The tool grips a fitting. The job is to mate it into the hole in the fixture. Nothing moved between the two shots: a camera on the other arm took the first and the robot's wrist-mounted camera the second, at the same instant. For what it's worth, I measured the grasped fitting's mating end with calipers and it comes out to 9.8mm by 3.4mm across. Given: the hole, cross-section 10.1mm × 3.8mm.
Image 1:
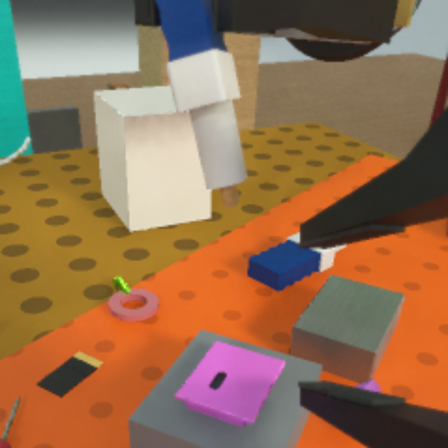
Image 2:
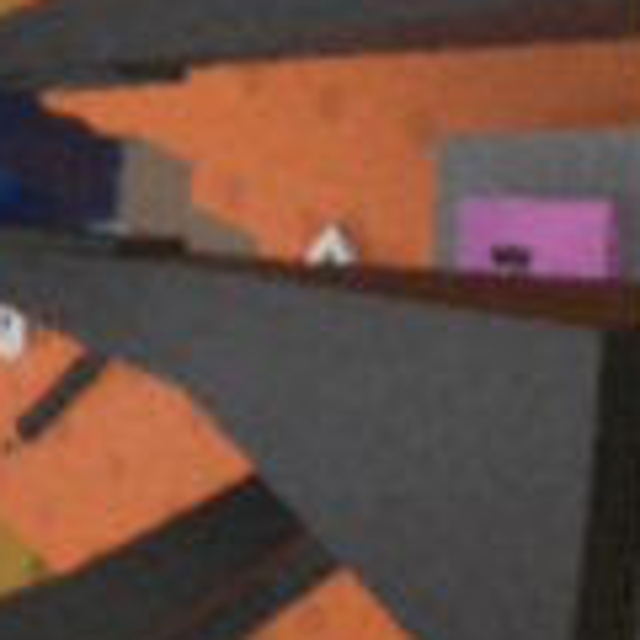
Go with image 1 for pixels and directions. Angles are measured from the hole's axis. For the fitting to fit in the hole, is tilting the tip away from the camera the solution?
Yes

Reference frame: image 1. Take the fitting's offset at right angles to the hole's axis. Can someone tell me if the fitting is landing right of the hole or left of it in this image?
It's landing right of it.

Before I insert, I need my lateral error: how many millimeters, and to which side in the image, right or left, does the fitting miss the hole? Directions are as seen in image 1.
1.3 mm, right

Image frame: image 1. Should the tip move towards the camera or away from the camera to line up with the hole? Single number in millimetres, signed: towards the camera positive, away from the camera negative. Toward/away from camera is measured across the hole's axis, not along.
1.4

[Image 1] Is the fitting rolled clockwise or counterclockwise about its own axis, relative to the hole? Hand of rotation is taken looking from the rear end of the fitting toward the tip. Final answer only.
counterclockwise

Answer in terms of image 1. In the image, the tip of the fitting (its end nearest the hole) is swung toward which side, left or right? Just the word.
right

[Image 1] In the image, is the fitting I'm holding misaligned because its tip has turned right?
Yes

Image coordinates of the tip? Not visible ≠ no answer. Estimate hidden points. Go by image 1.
(231, 204)

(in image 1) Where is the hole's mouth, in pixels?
(218, 380)

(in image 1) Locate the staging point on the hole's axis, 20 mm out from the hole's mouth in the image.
(220, 334)

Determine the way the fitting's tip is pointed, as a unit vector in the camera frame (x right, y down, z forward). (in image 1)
[0.23, 0.92, 0.33]

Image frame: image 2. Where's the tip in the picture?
(247, 280)

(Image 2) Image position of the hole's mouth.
(511, 257)

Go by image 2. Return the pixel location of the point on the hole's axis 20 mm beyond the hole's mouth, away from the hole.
(439, 262)

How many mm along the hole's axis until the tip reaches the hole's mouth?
65.1 mm

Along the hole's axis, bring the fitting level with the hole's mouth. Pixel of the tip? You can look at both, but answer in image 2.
(519, 261)

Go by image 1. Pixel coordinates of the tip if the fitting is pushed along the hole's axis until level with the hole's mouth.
(221, 378)

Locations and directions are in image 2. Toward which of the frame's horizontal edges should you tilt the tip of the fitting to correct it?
Toward the top edge
